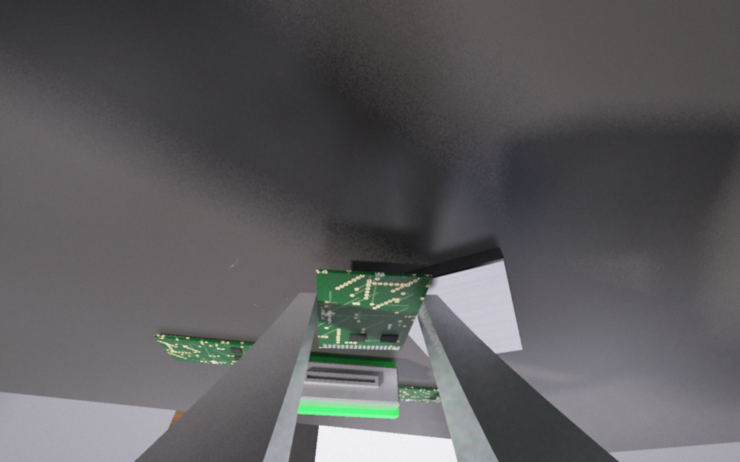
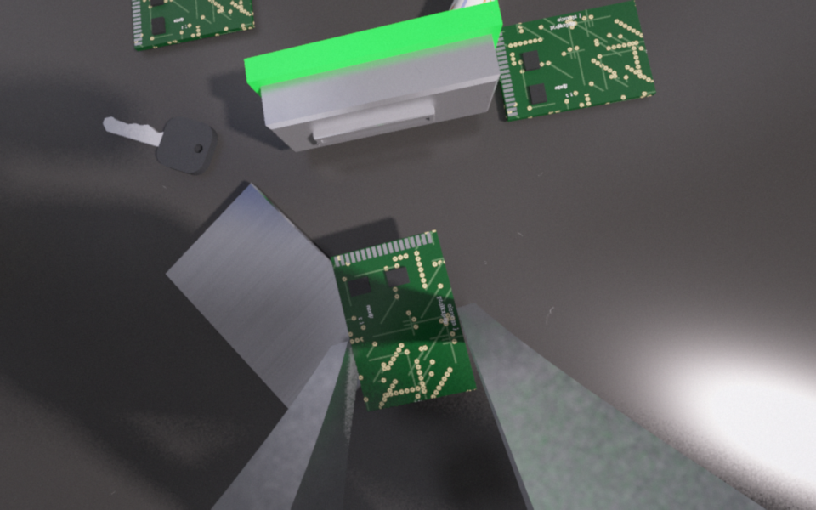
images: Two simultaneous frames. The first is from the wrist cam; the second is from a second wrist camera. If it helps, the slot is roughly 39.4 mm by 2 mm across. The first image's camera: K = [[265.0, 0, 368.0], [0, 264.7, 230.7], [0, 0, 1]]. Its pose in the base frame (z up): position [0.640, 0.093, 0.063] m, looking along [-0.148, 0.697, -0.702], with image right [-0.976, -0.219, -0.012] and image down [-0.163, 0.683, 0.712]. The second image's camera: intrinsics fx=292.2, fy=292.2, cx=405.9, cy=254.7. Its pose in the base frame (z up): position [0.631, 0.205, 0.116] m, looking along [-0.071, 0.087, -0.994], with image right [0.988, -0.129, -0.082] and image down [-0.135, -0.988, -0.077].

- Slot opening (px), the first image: [341, 378]
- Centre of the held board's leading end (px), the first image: [360, 347]
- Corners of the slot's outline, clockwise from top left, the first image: [307, 374], [375, 379], [375, 382], [306, 378]
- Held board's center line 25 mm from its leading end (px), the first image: [366, 320]
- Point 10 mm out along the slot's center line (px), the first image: [343, 373]
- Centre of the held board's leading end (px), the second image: [382, 243]
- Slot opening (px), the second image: [375, 130]
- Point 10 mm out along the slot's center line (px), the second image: [379, 157]
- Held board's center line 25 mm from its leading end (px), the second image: [399, 312]
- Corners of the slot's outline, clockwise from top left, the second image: [320, 140], [429, 117], [429, 120], [322, 143]
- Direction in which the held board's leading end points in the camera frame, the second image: [-0.24, -0.97, 0.04]
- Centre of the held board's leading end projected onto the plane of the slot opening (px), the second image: [364, 136]
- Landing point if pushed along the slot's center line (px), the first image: [349, 373]

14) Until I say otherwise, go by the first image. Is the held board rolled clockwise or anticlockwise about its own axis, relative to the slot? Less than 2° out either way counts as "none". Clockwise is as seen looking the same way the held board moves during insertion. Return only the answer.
none

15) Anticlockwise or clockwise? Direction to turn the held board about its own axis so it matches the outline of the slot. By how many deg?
1° clockwise

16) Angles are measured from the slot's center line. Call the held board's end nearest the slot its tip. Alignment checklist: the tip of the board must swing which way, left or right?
left

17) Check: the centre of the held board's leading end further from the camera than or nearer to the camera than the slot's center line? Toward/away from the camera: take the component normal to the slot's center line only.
Further

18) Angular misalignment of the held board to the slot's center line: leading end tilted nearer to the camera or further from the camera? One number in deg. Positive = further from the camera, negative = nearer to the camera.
-2

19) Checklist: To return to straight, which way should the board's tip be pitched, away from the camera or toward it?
The tip should be pitched 2° away from the camera.

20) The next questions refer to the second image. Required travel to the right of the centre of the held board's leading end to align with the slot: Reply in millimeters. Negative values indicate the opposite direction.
4.0

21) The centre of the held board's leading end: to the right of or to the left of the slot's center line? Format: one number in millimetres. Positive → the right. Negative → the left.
-4.0

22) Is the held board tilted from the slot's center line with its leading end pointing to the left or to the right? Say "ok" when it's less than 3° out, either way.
Left

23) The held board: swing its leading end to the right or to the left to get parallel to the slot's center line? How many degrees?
4° right
